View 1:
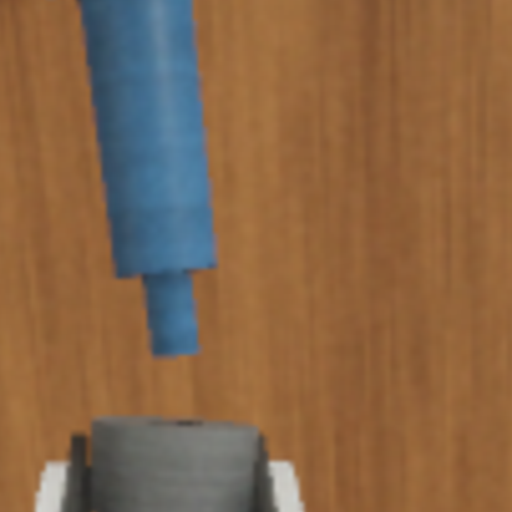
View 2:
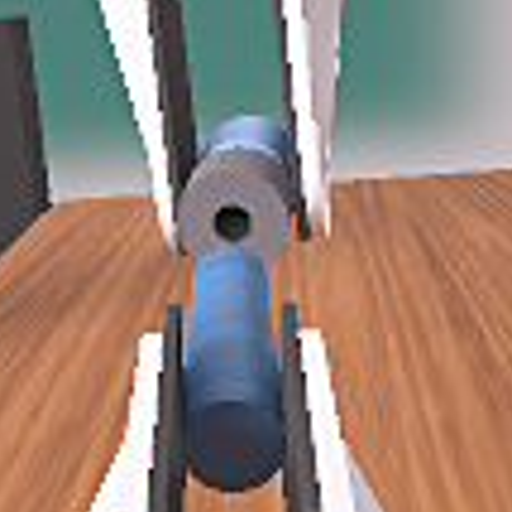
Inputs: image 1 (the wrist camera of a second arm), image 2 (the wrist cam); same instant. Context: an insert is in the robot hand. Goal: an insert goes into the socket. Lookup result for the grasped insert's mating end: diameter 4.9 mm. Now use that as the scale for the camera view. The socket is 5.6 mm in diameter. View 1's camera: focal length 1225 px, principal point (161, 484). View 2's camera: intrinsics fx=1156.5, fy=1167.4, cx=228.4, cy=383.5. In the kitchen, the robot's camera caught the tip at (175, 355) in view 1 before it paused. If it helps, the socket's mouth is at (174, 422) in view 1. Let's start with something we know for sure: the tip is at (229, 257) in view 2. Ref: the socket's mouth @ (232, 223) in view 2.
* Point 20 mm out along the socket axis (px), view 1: (185, 219)
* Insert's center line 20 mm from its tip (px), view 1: (152, 153)
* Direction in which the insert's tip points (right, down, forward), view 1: [0.11, 0.98, 0.15]
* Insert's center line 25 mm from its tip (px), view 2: (231, 337)
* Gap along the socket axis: 6.7 mm
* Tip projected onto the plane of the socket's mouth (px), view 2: (236, 237)
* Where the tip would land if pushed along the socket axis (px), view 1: (172, 421)

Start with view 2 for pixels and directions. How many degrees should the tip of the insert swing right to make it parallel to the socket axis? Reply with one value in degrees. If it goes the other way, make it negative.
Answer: 8

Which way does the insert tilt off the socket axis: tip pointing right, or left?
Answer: Left

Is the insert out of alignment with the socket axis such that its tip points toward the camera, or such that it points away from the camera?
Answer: Away

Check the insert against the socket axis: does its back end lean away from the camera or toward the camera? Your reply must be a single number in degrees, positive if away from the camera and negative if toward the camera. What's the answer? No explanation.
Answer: -6

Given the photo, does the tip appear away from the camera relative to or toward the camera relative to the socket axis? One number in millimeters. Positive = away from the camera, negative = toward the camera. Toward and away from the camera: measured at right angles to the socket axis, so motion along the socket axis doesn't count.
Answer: 1.8

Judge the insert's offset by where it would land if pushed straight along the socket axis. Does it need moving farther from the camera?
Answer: No.
